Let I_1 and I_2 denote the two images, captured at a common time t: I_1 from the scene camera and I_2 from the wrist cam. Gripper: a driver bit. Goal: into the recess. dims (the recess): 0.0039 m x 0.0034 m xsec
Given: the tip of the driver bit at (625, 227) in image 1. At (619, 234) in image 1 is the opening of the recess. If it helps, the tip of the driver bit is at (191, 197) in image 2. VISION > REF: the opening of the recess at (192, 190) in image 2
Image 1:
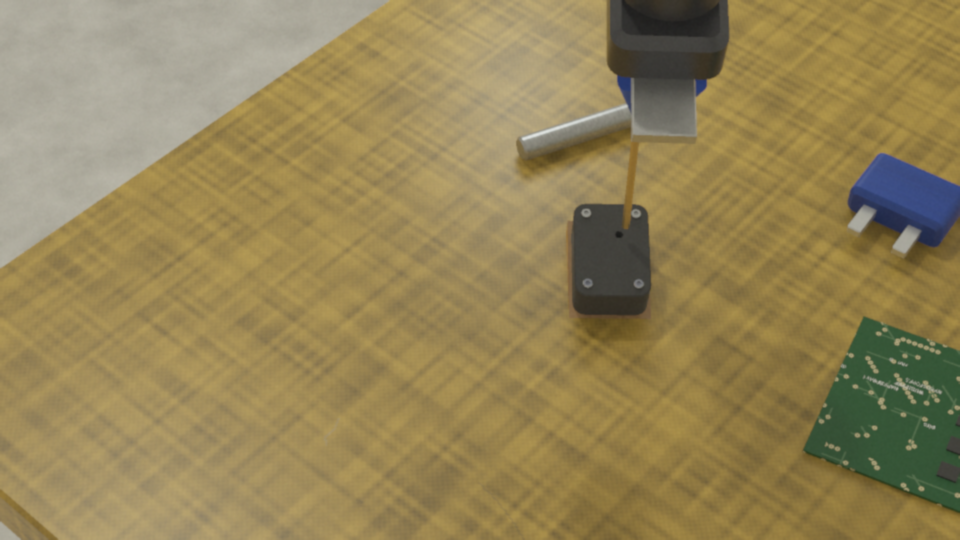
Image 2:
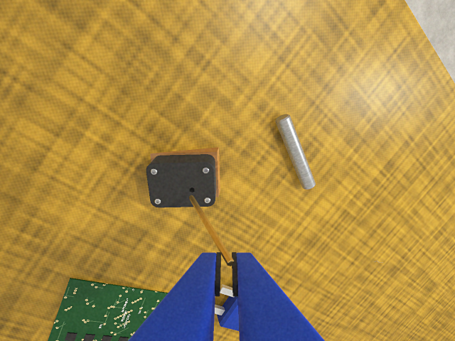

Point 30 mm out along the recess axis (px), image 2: (185, 211)
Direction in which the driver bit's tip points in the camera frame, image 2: [-0.36, -0.33, 0.87]
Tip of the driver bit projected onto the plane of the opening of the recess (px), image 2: (192, 193)
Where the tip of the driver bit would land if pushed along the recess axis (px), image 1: (624, 234)
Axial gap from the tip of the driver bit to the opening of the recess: 6.5 mm
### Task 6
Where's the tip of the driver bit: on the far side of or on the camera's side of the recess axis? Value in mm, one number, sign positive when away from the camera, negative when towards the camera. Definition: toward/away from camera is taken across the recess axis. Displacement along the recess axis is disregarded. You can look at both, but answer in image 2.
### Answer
2.1
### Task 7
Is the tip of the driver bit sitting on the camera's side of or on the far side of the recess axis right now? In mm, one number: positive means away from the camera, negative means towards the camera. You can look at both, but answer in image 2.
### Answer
2.1
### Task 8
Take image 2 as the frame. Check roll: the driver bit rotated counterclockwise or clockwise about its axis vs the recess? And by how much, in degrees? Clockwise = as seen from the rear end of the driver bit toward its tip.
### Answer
Unclear from this view: probably between 31 degrees clockwise and 4 degrees counterclockwise. A closer look or another angle would help.
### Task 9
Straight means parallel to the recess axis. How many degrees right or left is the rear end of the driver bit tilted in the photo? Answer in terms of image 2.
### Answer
20° right.
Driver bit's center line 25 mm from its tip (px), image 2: (201, 215)
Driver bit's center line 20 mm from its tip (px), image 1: (629, 190)
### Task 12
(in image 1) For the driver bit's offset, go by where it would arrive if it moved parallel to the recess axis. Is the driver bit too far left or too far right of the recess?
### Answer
right
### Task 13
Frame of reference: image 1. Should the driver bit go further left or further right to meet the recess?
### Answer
left
